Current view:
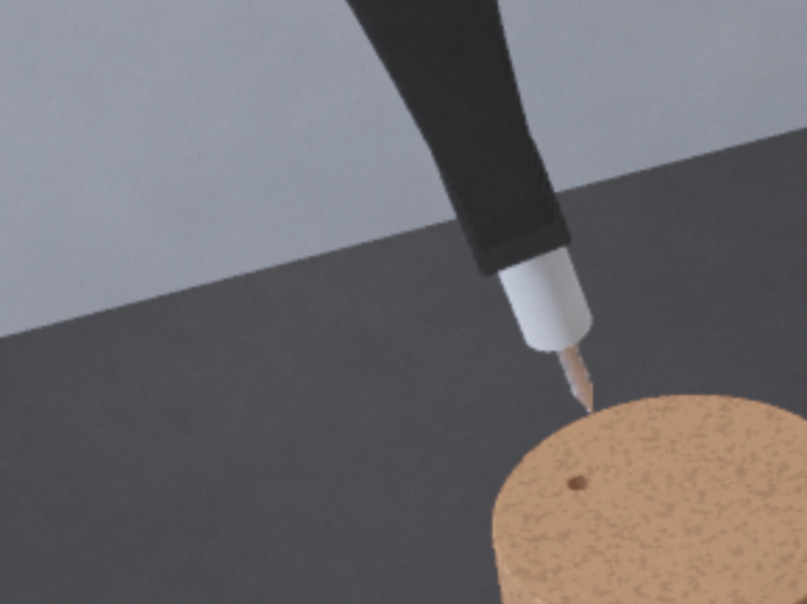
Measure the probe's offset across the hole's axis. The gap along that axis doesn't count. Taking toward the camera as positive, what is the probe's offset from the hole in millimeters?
3.3 mm

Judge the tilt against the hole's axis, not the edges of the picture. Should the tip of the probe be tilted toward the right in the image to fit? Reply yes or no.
no

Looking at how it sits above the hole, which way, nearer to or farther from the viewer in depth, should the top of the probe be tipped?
Away from the viewer

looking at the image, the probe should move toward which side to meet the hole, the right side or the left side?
the left side

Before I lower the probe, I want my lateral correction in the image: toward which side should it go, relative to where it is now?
The left.

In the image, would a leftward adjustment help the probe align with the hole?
Yes
